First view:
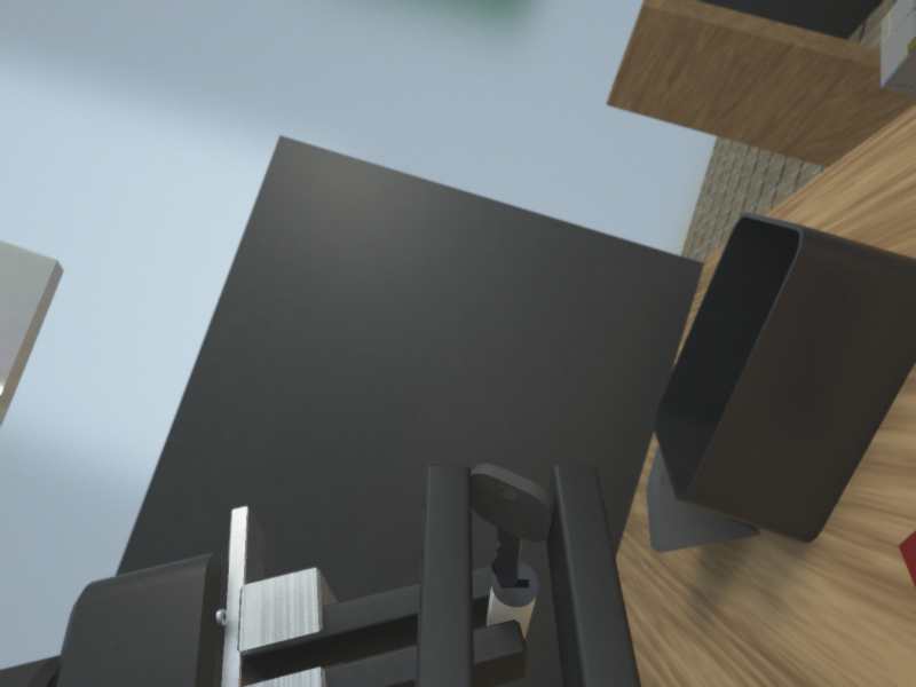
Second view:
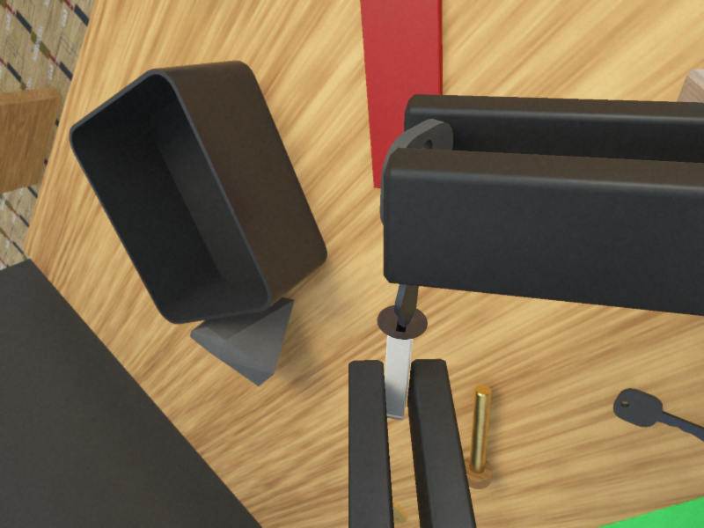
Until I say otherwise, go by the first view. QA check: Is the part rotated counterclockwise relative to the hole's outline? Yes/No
No
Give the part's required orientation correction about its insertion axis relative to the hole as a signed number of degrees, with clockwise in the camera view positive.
-29°
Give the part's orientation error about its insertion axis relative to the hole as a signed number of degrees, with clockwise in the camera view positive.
29°
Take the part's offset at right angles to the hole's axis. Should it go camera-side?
No.
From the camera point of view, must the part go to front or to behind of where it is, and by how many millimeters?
To behind, 1.5 mm
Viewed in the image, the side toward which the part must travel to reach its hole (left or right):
Right
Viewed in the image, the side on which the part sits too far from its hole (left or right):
Left
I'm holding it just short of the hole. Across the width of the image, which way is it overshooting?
To the left.
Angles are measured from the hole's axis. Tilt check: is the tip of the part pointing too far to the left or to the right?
right
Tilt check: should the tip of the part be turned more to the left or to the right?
left
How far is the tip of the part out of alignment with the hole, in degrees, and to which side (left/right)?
2 degrees, right
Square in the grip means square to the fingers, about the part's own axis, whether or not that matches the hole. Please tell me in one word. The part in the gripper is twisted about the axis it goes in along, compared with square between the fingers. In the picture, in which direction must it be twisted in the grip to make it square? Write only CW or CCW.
CCW
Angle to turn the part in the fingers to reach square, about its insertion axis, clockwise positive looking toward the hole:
-29°
